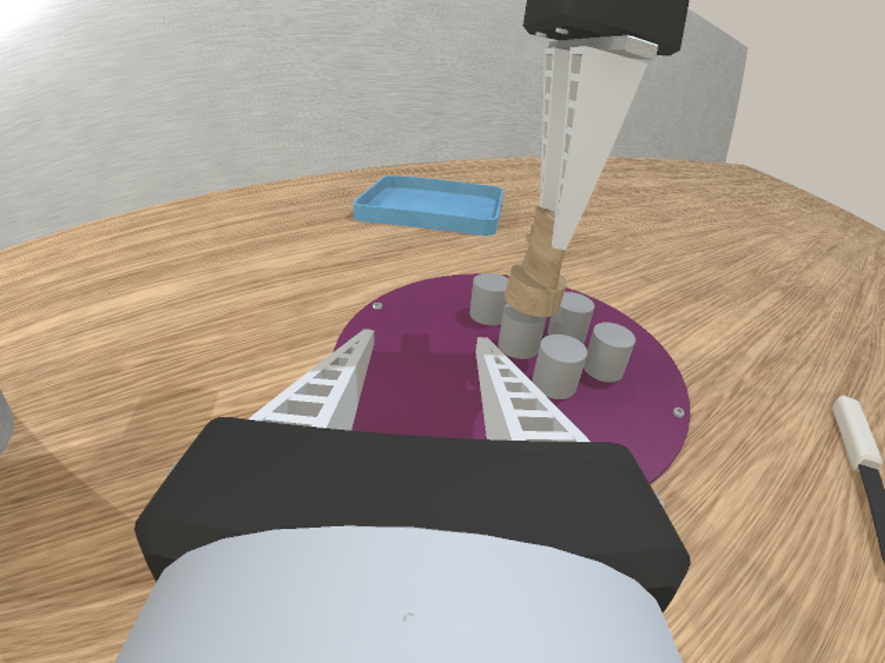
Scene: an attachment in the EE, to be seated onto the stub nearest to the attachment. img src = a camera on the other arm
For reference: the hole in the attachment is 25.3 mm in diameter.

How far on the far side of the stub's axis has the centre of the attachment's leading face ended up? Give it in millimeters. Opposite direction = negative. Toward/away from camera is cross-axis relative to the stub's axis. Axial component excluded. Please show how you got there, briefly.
Lower end at (531, 302), stub at (525, 311)
Gap along the axis ≈ 10.2 mm
Pushed straight on, it lands at (528, 318)
Its miss has a component of 6.1 px towards the camera
Scale that way ≈ 0.92 px/mm
Offset = 6.1 / 0.92 = 6.6 mm
Answer: -6.6
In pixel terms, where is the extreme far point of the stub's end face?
(527, 301)
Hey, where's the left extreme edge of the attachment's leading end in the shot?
(504, 294)
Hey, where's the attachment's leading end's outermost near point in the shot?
(529, 315)
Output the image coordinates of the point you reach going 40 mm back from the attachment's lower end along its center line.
(550, 232)
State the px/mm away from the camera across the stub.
0.9
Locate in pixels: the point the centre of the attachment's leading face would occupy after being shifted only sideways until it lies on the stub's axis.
(528, 295)
